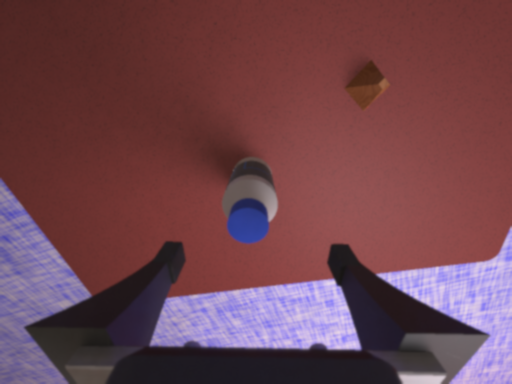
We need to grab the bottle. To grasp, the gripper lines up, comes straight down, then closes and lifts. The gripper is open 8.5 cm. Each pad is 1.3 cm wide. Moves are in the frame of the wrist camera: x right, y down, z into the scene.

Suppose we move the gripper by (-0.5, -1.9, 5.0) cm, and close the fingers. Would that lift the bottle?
Yes.

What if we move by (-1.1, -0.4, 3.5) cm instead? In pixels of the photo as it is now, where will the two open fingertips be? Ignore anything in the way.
(187, 233) and (297, 234)

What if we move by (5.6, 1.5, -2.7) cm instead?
(285, 303) and (476, 306)

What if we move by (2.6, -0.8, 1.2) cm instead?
(230, 233) and (360, 235)

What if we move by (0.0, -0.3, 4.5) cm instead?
(205, 230) and (307, 232)
